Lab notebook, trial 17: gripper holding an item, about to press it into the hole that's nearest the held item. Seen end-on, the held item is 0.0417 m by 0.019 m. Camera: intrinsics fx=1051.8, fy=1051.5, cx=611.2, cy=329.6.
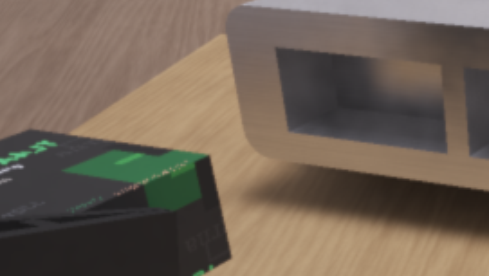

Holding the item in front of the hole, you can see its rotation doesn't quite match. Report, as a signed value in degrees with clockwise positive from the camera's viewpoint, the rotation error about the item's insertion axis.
-2 degrees

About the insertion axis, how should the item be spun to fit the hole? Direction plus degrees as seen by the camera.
CW 2°

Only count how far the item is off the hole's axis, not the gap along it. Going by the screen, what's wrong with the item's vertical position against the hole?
It's high

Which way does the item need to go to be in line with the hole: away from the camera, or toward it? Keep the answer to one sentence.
It needs to go toward the camera.

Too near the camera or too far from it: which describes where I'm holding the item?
Too far from it.

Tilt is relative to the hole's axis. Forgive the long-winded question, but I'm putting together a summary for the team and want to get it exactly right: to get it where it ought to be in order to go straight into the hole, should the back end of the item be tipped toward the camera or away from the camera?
Toward

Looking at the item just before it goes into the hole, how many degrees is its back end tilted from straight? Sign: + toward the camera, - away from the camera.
-2°
